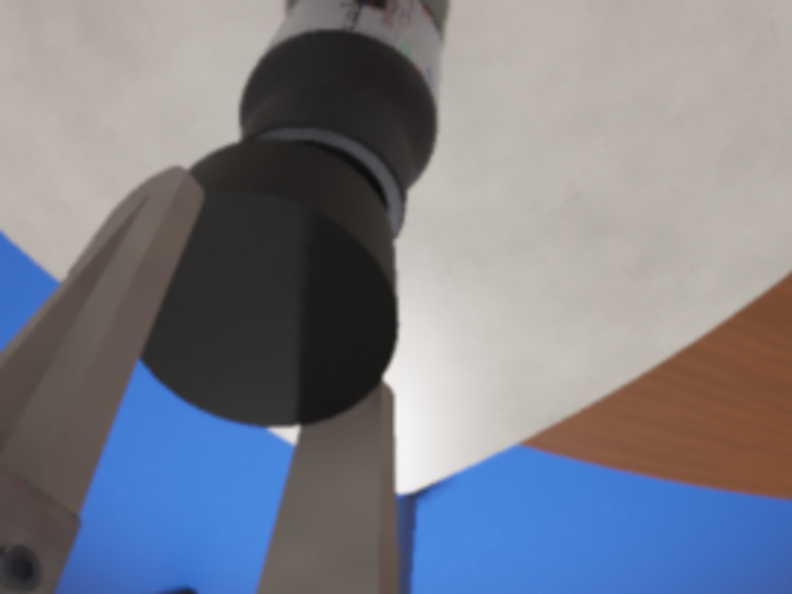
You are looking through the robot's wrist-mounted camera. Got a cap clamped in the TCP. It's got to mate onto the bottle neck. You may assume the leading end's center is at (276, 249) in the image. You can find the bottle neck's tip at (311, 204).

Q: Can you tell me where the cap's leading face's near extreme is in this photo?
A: (310, 145)

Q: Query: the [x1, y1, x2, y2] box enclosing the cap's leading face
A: [163, 137, 395, 345]

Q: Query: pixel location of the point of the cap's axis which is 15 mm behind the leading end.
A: (265, 284)

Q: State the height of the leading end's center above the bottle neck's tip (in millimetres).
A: 17 mm

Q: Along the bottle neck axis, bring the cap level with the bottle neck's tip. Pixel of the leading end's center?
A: (293, 201)

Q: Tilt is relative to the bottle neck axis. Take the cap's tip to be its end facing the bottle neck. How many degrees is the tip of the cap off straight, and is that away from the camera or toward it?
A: 15°, away from the camera
